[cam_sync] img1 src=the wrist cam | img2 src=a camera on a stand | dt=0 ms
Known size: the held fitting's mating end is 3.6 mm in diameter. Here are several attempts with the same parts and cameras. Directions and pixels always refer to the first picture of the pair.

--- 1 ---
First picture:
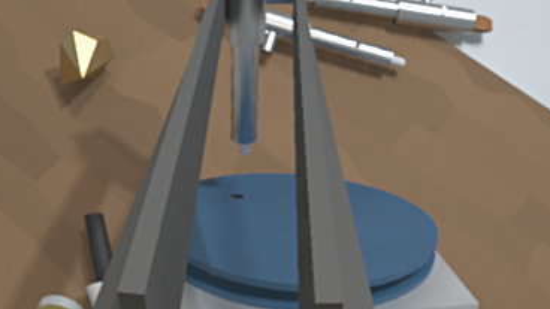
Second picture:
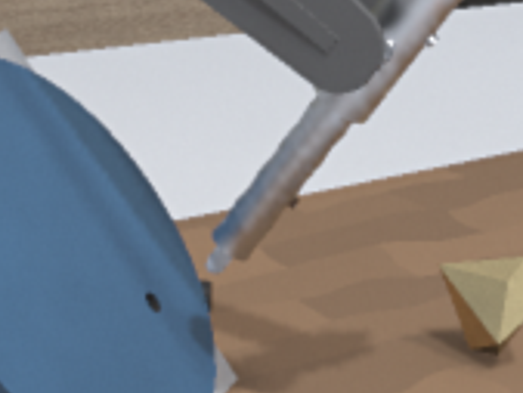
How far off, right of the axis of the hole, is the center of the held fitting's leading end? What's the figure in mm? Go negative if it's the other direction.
1.1

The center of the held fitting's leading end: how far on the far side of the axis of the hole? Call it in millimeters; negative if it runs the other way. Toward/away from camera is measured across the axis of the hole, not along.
0.3

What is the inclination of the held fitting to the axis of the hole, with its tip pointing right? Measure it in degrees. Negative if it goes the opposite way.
2.6
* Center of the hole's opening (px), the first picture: (237,196)
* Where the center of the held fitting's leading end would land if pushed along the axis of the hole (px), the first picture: (240,196)

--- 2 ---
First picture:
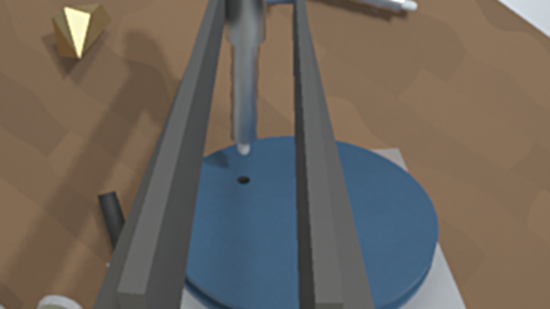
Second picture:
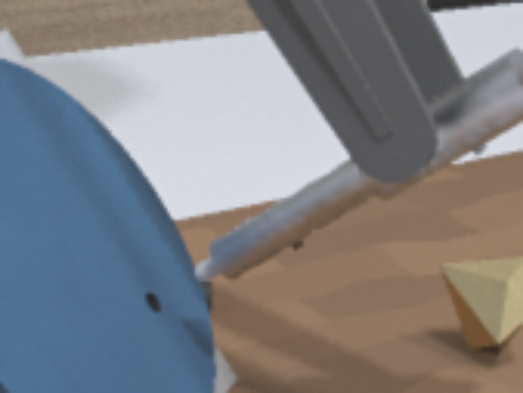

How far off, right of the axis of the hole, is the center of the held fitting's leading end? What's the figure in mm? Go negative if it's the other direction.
0.0

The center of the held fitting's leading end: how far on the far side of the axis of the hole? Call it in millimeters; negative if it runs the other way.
0.0

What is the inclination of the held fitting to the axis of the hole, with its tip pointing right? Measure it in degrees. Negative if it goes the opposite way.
0.0
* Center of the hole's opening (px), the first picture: (243,180)
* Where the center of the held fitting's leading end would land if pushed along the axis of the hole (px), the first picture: (243,180)

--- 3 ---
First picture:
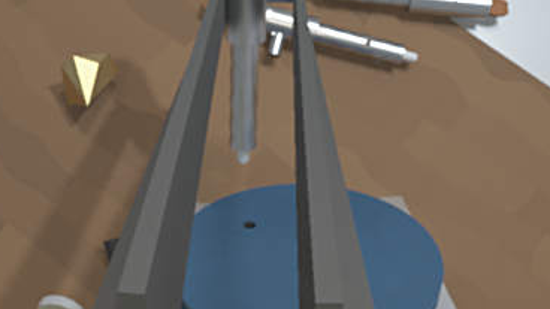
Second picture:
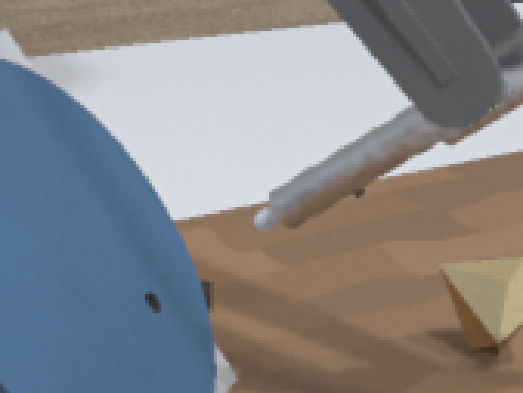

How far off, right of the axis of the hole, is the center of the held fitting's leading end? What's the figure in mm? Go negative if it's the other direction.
-2.4

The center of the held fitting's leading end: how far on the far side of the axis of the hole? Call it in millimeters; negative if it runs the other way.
-2.3

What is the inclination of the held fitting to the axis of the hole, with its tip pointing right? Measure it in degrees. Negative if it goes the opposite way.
0.0
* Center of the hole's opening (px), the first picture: (249,224)
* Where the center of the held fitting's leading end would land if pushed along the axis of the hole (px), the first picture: (242,229)

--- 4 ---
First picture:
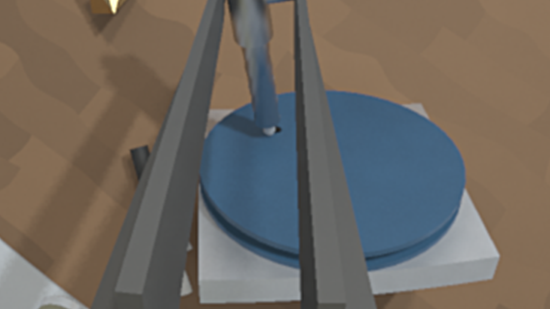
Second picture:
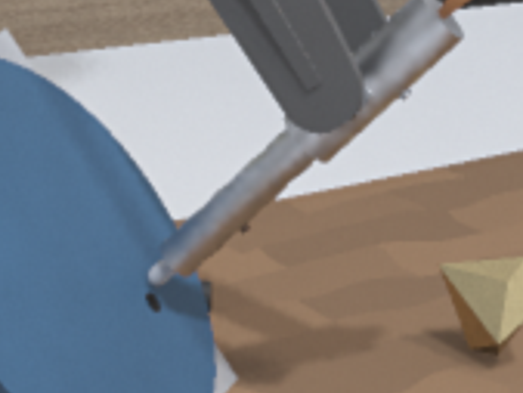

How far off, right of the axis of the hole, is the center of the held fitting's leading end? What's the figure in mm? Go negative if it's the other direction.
-1.8

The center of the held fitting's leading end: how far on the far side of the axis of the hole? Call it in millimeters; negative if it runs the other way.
-3.5

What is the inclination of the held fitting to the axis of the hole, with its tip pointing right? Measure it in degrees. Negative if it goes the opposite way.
8.0
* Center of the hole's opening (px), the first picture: (275,129)
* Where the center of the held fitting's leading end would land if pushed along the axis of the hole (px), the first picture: (269,135)
